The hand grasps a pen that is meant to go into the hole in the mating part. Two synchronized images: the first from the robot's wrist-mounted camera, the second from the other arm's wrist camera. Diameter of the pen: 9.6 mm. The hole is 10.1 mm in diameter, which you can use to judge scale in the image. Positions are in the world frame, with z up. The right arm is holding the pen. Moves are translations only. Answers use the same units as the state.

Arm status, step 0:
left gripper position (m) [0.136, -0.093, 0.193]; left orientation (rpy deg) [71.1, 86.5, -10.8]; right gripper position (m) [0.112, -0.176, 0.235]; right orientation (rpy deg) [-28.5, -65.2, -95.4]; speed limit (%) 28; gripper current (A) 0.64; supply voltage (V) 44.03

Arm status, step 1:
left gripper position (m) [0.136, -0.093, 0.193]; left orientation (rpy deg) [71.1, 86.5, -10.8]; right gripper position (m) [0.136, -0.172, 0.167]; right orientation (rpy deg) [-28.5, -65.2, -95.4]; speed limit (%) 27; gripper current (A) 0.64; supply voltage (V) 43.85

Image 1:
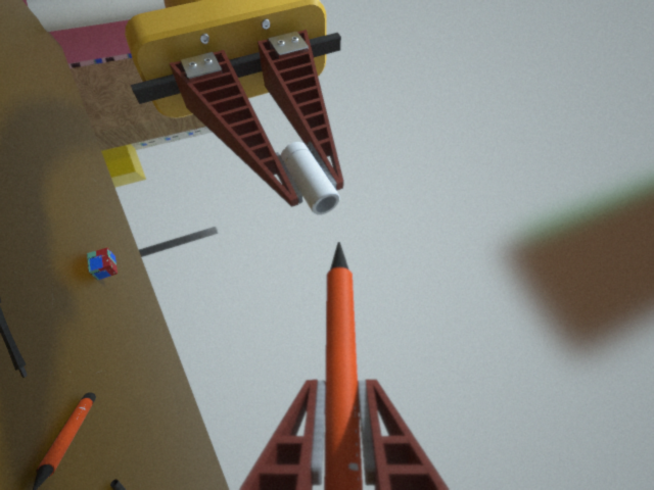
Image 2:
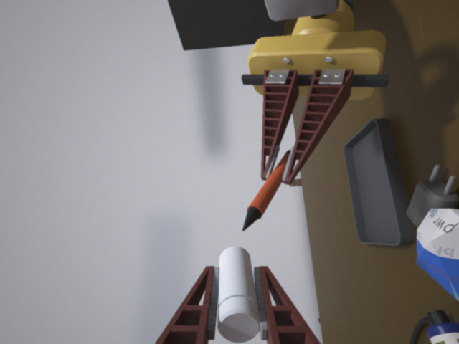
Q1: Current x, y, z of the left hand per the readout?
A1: [0.136, -0.093, 0.193]

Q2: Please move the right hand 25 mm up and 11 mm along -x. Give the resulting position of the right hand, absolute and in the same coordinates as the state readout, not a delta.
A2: [0.125, -0.172, 0.192]
